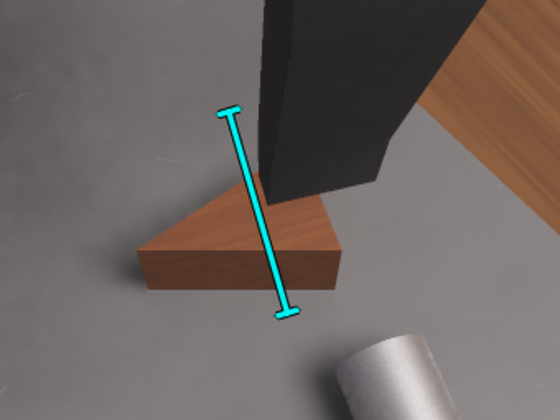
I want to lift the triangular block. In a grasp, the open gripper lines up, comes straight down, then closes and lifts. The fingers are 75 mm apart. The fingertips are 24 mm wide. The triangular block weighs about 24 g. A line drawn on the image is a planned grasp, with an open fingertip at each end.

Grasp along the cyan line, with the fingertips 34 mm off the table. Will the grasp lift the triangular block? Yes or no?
No
